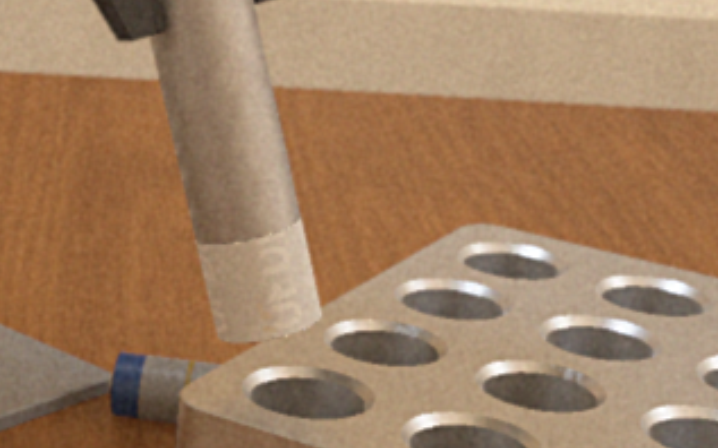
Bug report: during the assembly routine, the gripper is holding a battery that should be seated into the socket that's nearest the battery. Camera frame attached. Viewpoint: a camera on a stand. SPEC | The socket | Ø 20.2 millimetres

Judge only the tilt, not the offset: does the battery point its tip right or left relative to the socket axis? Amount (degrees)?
17 degrees right
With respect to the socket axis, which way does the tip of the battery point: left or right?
Right
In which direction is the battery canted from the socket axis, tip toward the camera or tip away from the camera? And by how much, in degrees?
5 degrees toward
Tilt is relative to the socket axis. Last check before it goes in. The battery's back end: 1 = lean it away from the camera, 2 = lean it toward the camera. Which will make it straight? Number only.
2
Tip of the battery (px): (269, 326)
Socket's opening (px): (308, 392)
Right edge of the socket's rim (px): (366, 398)
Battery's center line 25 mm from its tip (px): (238, 187)
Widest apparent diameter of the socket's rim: 116 px
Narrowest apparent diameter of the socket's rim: 45 px
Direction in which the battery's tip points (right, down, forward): [0.23, 0.95, 0.19]
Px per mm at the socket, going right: 5.8
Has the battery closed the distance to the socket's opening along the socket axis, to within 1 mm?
No
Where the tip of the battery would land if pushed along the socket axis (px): (264, 389)
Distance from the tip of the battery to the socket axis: 8 mm
